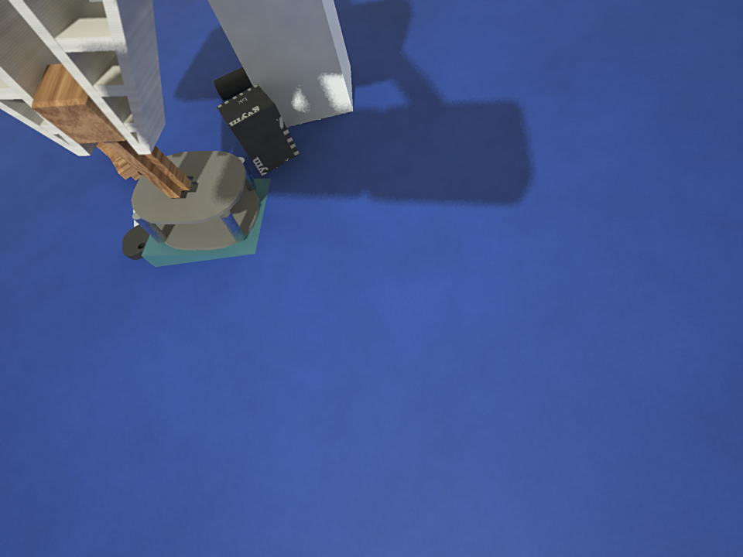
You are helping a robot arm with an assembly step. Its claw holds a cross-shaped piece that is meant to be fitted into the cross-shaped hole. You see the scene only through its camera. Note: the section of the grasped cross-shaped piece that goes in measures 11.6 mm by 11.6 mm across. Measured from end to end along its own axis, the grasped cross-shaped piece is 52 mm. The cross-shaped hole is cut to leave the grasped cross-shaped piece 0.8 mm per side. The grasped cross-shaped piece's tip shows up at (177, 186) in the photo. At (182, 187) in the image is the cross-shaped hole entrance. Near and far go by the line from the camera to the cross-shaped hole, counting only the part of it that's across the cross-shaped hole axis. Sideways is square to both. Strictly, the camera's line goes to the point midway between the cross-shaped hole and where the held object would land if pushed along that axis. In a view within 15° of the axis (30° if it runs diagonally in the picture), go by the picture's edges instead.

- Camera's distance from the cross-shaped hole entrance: 17.3 cm
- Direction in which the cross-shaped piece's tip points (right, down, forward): [0.07, 0.31, 0.95]
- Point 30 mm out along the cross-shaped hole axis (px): (139, 126)
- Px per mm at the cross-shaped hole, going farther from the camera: 1.5
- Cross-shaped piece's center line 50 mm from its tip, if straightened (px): (89, 66)
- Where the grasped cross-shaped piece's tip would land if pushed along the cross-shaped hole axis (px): (179, 188)
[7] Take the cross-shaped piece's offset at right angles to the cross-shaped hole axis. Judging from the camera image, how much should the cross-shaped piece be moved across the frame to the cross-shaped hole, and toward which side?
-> 1.6 mm toward the right
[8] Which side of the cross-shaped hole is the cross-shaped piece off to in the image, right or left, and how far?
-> Left, 1.6 mm
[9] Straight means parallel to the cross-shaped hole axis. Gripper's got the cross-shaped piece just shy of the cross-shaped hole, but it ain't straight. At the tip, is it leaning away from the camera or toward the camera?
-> Away
